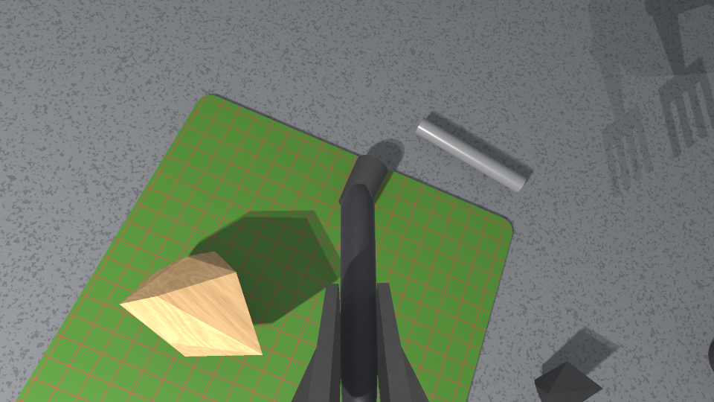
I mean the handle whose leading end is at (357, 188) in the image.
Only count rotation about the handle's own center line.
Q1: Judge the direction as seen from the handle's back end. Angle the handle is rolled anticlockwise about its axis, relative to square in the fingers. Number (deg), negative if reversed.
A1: -27

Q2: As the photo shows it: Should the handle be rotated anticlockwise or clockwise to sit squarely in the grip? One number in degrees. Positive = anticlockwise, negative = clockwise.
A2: 27
